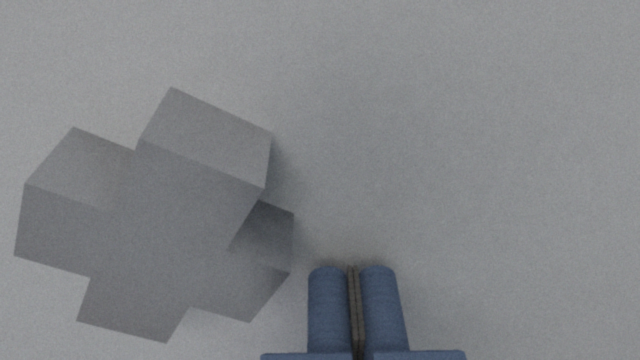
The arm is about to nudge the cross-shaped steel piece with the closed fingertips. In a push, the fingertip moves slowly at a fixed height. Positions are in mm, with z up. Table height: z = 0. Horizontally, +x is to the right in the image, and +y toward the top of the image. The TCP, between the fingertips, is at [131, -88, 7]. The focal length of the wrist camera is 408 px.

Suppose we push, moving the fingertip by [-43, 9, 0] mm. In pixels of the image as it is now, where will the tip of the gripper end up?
[214, 268]

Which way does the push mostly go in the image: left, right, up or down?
left

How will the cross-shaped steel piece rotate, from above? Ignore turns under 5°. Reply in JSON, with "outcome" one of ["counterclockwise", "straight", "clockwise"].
{"outcome": "clockwise"}

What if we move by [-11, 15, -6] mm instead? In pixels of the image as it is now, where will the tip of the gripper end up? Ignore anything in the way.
[316, 237]

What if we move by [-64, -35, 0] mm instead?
[176, 343]
